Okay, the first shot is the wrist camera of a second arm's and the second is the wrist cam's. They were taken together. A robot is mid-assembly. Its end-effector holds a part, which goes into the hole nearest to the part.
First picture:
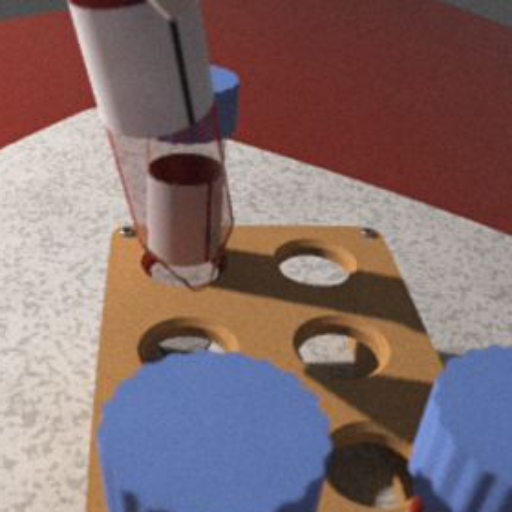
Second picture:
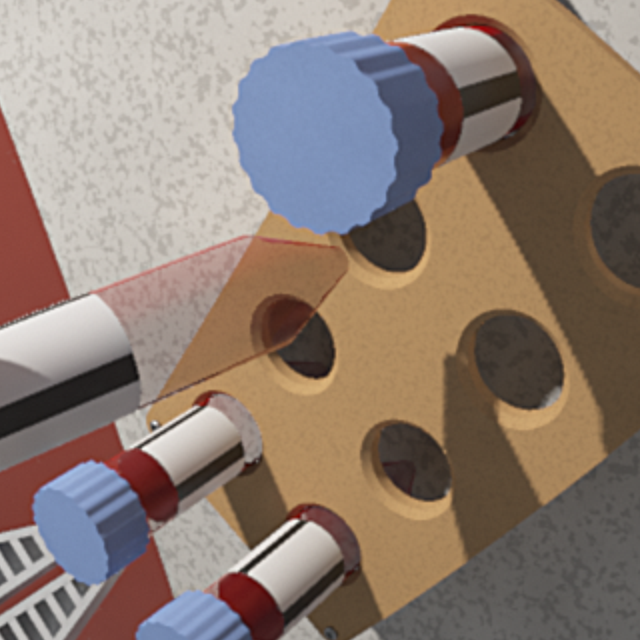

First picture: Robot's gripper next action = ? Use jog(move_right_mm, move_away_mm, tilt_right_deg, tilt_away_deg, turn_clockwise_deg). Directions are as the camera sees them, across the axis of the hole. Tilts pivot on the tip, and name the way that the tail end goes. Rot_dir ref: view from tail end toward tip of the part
jog(-2.6, -1.7, 10, 13, 0)
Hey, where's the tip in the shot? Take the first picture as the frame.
(198, 283)
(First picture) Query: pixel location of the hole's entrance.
(188, 348)
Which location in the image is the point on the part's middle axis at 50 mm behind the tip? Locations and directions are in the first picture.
(162, 126)
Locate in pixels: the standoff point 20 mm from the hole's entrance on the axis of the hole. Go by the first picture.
(188, 289)
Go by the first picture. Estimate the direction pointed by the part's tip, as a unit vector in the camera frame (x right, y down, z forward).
[0.09, 0.59, 0.80]
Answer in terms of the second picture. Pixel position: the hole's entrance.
(376, 230)
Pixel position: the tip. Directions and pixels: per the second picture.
(339, 260)
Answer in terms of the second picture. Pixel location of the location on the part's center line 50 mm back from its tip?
(135, 342)
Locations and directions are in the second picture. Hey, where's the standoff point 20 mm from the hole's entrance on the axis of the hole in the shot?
(329, 254)
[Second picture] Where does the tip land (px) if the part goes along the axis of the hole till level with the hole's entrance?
(388, 233)
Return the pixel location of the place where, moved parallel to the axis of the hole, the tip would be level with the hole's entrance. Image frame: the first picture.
(197, 344)
